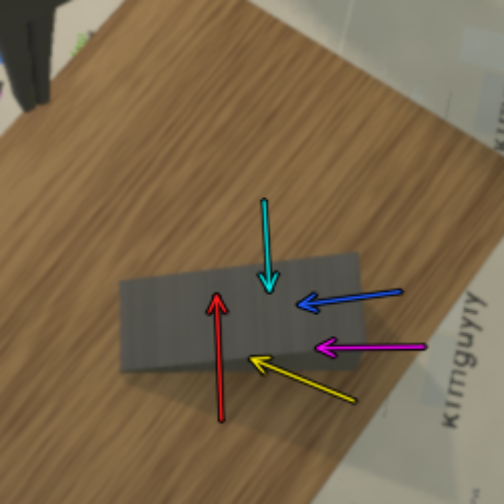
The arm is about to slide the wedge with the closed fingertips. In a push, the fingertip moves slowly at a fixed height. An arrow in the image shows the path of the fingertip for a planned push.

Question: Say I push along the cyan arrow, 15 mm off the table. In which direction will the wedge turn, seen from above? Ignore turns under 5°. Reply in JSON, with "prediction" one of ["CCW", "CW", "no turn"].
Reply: {"prediction": "no turn"}
